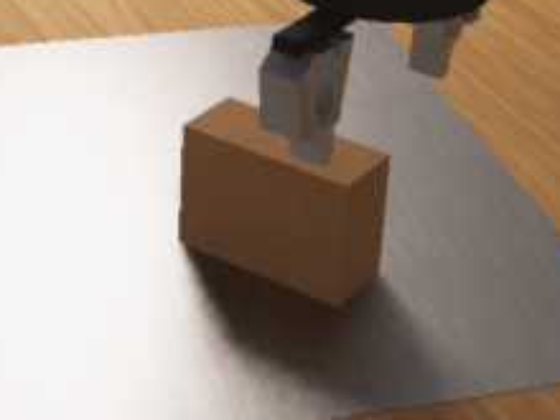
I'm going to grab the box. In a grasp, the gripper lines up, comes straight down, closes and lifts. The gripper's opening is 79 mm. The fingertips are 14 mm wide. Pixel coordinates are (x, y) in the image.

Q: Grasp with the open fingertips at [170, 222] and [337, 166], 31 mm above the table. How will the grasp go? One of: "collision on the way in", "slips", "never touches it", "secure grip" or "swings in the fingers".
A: secure grip
